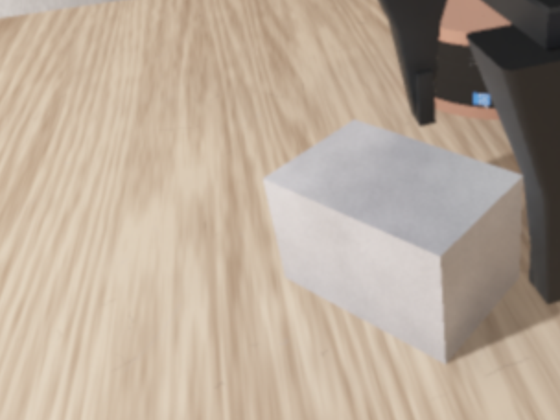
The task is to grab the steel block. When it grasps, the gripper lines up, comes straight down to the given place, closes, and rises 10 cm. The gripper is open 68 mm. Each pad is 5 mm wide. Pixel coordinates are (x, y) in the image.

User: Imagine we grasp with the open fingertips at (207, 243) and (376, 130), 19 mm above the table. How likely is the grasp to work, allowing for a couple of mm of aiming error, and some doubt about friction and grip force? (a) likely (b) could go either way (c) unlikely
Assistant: c
